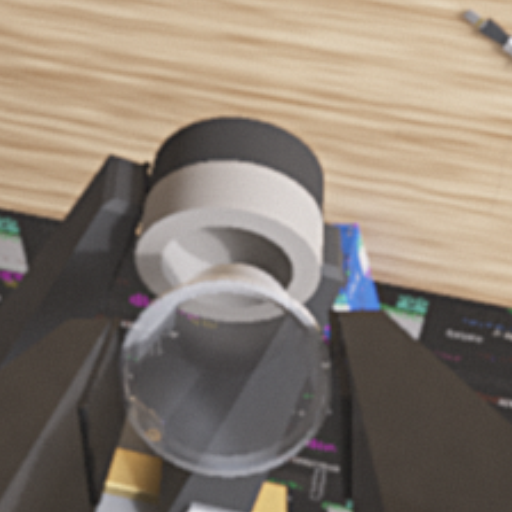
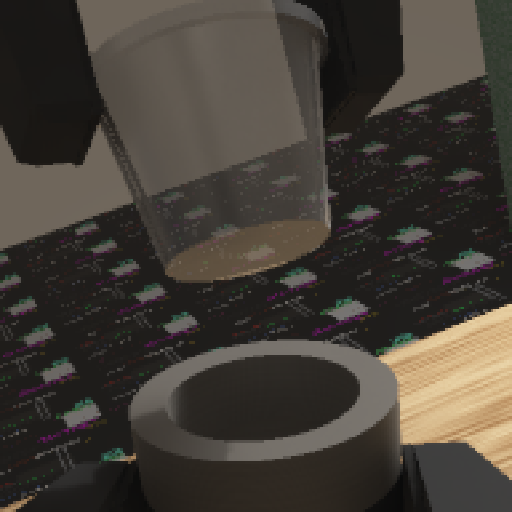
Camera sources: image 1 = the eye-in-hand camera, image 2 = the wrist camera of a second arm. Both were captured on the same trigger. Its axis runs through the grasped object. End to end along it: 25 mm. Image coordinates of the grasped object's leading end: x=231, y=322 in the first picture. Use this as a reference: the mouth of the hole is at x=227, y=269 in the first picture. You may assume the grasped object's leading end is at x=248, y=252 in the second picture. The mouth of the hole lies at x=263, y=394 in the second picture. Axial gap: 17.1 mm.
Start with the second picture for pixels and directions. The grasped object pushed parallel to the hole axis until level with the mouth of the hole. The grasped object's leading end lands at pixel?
x=262, y=372

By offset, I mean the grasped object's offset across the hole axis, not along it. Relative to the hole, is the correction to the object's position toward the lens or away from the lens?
Toward the lens

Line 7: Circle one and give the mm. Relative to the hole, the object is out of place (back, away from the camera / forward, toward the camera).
Back, away from the camera, 7.4 mm

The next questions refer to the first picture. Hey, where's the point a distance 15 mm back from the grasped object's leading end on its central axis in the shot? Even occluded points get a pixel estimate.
x=228, y=356

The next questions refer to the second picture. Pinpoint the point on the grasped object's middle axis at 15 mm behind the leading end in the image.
x=220, y=142

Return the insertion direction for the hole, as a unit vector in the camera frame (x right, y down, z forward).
[0.09, 0.84, 0.54]

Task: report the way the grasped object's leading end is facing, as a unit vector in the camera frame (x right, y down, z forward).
[0.24, 0.97, -0.02]

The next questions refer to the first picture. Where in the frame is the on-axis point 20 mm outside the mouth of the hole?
x=217, y=355

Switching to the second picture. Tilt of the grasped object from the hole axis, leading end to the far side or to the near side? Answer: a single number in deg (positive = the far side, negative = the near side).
-33.8

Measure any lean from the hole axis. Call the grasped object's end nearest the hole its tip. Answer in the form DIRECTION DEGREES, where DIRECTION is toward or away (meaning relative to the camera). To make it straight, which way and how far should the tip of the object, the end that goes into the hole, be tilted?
away 33.8

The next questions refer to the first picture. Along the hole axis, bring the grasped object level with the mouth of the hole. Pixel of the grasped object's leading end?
x=239, y=247

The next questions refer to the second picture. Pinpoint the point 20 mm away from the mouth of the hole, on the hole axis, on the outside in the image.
x=246, y=249

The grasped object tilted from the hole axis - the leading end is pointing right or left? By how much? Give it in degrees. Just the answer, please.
right, 7.4°

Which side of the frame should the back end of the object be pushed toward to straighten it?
Right
